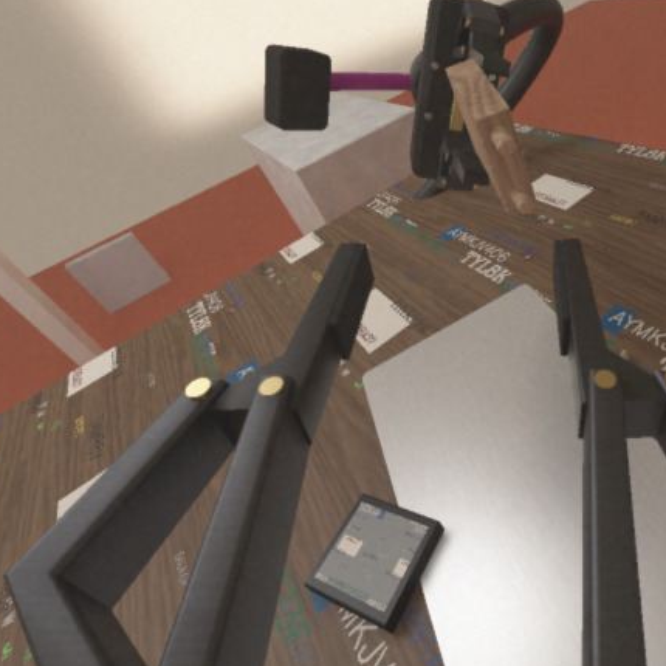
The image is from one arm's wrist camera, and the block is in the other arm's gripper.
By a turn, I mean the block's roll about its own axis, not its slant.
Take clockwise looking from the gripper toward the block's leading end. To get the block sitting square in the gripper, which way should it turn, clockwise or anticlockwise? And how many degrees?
anticlockwise, 31°
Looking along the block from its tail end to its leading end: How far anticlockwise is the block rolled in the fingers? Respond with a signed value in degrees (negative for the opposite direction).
-31
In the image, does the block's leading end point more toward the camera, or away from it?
toward
